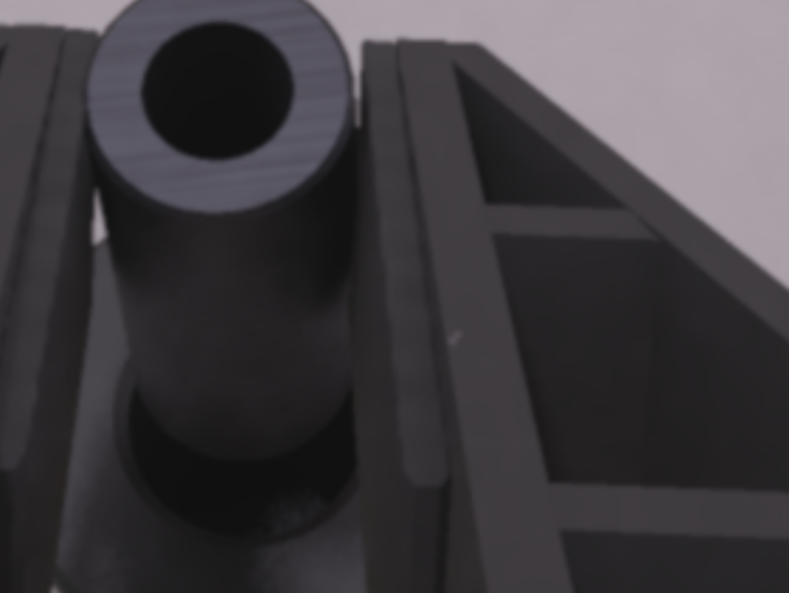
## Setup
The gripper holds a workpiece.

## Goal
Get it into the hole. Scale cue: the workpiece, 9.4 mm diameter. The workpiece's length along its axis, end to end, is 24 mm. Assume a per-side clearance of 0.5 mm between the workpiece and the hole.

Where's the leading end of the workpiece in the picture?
[243, 348]

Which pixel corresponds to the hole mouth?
[246, 411]

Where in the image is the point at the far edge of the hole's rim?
[237, 298]

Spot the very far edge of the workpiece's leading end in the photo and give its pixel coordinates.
[235, 241]

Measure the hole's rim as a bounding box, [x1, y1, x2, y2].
[127, 298, 366, 532]

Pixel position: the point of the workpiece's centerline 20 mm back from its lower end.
[222, 136]

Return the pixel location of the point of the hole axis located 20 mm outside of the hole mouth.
[230, 199]

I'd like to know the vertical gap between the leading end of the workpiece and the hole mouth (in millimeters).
4.9 mm

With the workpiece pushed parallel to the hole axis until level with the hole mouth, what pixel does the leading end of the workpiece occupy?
[247, 394]

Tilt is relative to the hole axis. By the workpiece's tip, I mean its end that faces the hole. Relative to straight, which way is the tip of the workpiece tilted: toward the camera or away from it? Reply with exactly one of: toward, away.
away

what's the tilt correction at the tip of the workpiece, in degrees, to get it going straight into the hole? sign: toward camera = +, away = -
+2°

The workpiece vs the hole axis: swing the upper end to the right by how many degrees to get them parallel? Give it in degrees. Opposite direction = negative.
+1

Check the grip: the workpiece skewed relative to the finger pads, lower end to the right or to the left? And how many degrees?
right, 3 degrees

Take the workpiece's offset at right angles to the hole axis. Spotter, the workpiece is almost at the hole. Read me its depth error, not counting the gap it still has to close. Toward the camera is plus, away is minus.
-0.7 mm

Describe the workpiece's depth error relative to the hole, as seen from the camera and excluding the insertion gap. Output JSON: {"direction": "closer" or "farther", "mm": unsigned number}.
{"direction": "farther", "mm": 0.7}
